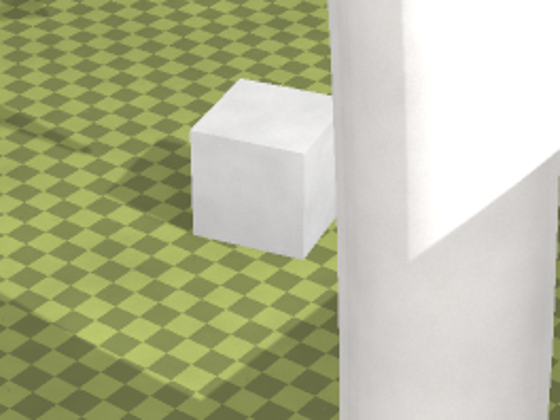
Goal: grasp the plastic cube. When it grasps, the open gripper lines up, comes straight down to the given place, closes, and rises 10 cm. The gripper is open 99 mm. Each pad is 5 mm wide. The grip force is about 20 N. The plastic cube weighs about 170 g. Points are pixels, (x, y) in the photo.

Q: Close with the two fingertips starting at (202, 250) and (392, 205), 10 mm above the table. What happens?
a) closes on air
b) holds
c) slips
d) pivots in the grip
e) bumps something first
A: c
